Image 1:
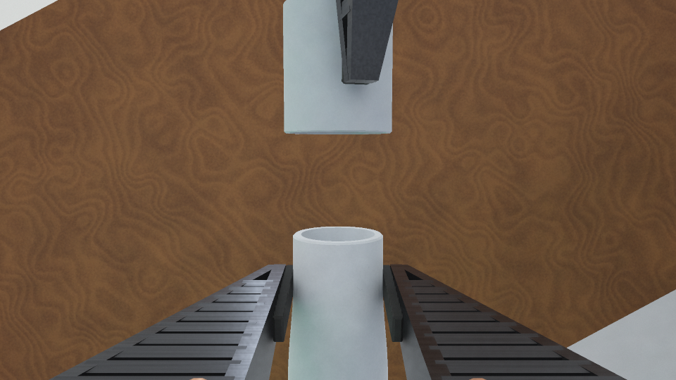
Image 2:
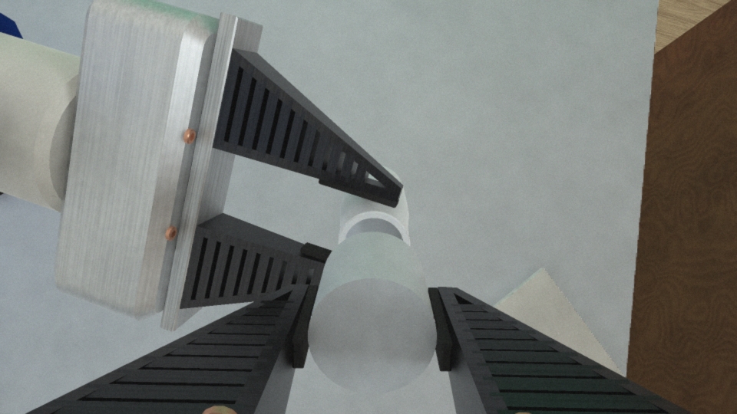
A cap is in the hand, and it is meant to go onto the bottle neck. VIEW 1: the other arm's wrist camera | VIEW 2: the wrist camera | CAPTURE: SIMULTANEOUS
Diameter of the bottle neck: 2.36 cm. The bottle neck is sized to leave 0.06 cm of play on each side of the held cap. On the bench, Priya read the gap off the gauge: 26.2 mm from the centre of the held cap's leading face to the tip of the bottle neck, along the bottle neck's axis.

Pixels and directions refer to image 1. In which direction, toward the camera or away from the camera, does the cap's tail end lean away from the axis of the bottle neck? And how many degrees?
0°
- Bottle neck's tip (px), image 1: (338, 233)
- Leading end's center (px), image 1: (337, 133)
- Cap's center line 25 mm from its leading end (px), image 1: (337, 33)
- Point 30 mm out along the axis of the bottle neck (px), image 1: (338, 118)
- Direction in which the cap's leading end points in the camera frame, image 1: [0.00, 1.00, 0.09]
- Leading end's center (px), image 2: (373, 279)
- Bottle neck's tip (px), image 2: (373, 246)
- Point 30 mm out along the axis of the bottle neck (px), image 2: (373, 285)
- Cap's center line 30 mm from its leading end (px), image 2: (372, 335)
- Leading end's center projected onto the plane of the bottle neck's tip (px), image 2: (373, 246)
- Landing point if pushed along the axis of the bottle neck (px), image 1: (337, 233)
